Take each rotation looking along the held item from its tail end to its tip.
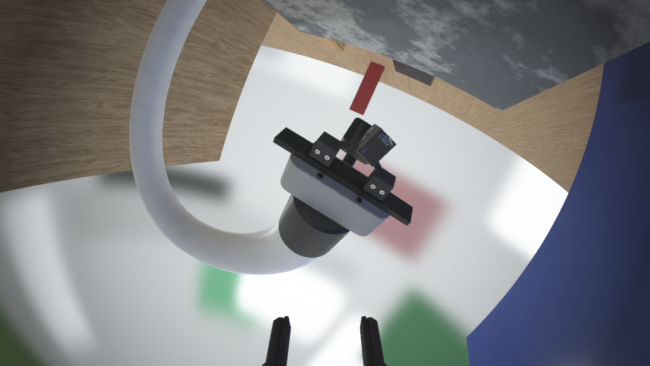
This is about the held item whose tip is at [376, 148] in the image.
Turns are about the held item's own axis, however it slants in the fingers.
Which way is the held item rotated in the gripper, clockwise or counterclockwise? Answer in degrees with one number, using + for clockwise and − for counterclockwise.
-13
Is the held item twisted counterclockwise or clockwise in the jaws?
counterclockwise
